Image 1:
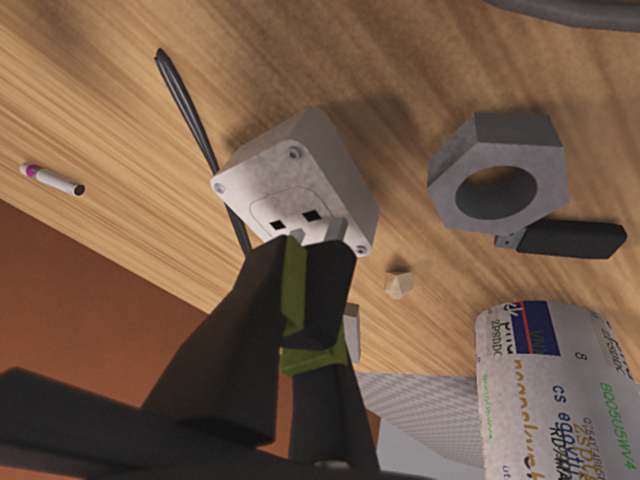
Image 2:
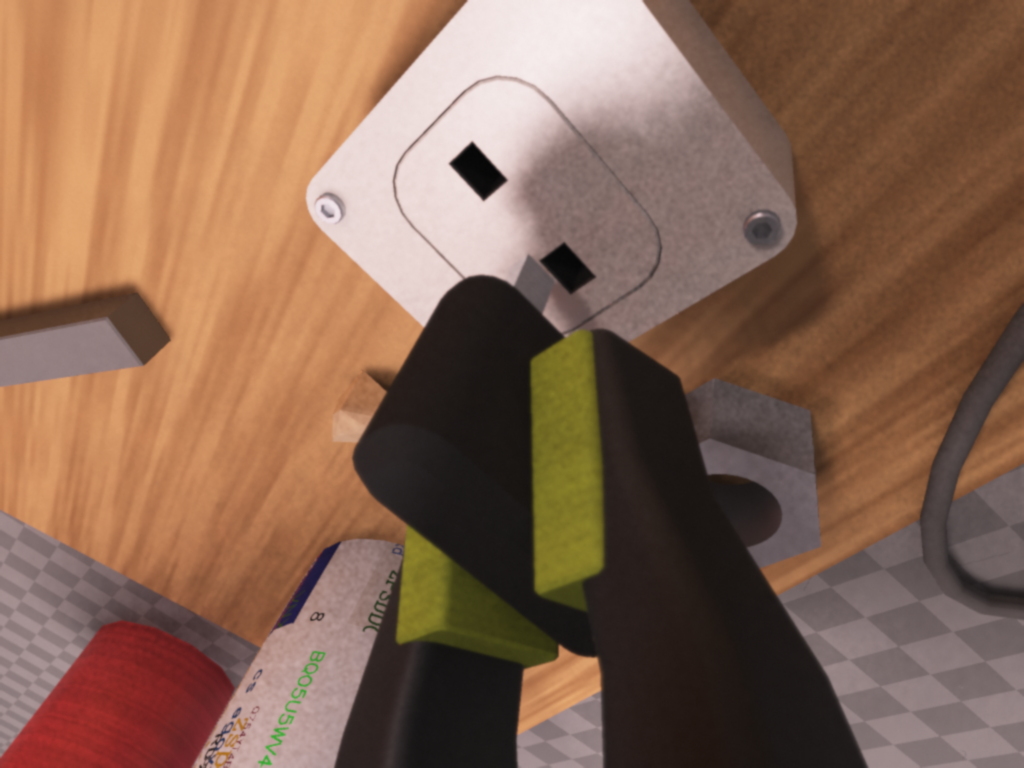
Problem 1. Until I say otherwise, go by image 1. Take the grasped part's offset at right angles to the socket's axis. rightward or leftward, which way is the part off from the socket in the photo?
rightward
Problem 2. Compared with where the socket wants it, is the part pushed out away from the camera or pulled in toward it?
Pulled in
